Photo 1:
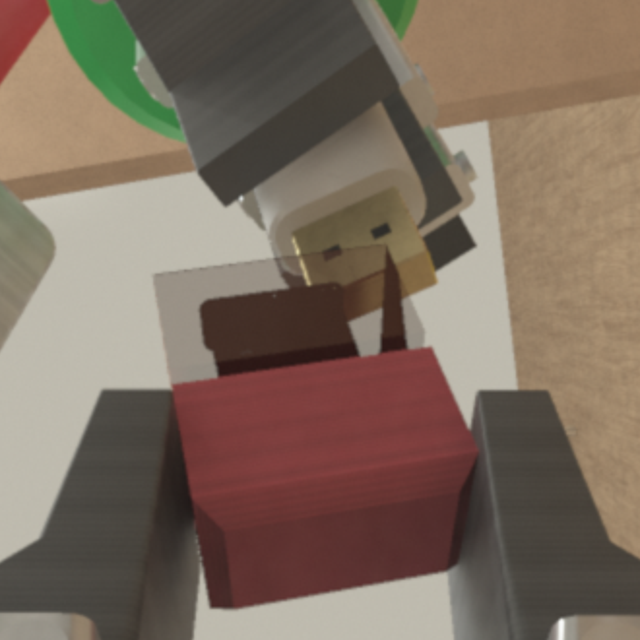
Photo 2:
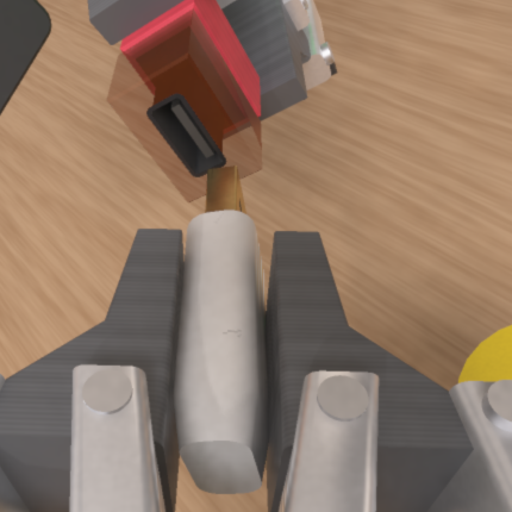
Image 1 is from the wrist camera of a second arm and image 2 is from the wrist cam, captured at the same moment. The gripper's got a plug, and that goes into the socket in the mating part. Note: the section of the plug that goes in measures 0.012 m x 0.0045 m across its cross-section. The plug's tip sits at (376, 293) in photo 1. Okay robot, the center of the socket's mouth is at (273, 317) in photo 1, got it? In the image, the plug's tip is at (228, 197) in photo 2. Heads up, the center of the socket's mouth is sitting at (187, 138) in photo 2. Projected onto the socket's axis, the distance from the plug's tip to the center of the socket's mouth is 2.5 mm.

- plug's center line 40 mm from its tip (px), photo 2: (223, 430)
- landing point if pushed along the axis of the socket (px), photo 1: (383, 308)
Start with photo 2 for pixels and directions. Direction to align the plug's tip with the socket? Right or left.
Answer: left
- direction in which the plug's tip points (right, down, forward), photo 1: [0.21, 0.76, -0.62]
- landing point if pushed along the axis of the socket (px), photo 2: (229, 187)
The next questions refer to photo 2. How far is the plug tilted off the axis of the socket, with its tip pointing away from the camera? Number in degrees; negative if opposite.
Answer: -0.4
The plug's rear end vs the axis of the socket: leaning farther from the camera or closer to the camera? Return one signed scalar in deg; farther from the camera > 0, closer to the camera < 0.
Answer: 0.4
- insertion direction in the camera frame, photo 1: [0.21, 0.76, -0.62]
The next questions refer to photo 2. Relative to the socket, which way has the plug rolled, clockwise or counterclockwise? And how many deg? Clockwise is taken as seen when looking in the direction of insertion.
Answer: clockwise, 19.9°
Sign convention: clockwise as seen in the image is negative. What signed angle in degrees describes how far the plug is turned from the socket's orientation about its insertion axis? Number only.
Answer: -19.9
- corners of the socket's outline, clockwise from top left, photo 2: (149, 112), (178, 96), (223, 161), (196, 174)
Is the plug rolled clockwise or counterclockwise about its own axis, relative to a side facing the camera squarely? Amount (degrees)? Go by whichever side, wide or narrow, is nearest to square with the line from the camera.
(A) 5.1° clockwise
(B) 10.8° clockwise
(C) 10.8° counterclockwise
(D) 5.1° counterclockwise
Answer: C
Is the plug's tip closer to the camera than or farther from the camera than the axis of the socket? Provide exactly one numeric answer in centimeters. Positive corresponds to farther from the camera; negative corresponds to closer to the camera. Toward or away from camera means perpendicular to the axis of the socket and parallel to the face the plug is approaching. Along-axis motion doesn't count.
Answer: 0.85
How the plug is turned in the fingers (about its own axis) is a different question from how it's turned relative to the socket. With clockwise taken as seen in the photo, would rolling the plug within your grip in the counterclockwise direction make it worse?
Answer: Yes
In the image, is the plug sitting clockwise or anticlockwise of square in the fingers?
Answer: anticlockwise
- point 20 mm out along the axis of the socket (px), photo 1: (238, 201)
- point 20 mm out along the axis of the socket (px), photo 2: (178, 232)
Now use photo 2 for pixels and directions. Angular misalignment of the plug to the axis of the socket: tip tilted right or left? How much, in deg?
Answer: 0.0°
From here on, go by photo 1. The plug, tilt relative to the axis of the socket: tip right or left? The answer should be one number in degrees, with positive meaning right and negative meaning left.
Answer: -0.4
